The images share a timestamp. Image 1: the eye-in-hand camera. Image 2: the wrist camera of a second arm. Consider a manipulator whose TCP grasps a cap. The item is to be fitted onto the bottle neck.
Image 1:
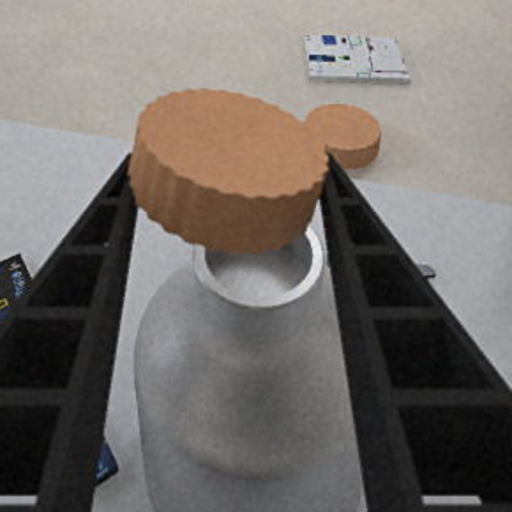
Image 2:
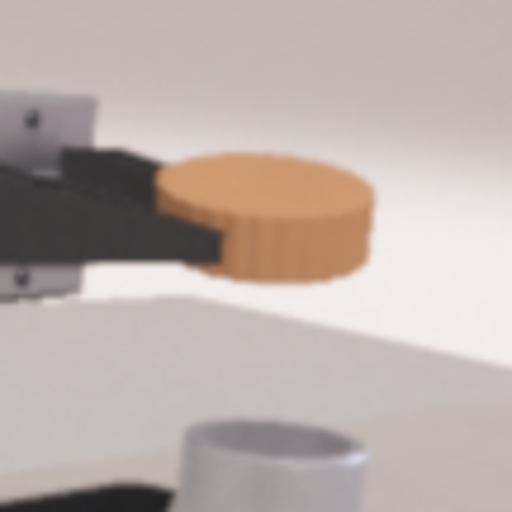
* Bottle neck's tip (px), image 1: (258, 250)
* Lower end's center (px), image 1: (221, 186)
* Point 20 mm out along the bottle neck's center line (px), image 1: (259, 198)
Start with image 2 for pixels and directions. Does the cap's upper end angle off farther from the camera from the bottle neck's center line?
No
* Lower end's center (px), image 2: (262, 247)
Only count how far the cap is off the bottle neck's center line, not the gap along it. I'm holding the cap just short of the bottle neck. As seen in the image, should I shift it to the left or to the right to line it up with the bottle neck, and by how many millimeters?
To the right, 6.5 mm
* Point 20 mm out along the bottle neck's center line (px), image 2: (284, 343)
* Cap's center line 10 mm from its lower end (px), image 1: (230, 151)
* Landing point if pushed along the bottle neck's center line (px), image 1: (222, 292)
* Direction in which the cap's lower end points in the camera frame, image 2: [-0.04, 0.89, 0.46]
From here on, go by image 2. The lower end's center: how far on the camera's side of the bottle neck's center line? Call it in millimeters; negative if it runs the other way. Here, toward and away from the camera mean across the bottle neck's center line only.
-16.6
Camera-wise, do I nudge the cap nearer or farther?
nearer
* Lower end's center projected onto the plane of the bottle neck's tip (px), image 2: (247, 419)
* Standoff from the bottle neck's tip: 37.6 mm
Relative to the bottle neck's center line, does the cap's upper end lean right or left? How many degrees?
Left, 1°
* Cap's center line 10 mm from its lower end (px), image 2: (265, 203)
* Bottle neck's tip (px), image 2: (275, 438)
